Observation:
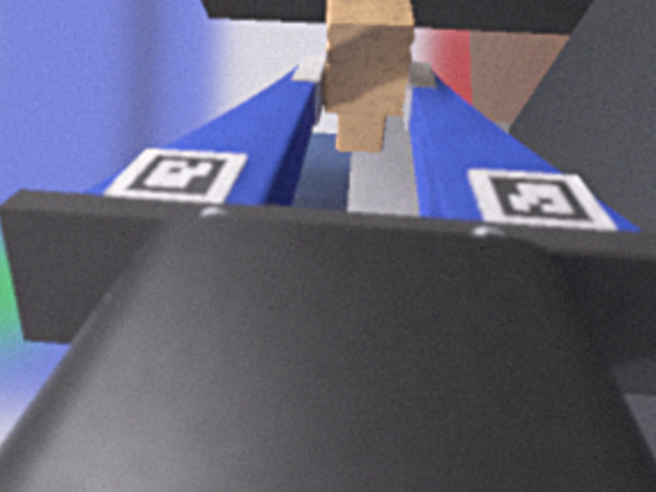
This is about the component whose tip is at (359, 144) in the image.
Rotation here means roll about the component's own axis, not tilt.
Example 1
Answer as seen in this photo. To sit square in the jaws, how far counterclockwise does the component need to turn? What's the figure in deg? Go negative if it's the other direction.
-4
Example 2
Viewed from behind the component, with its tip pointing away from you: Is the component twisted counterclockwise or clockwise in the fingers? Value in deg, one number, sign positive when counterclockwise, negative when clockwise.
4
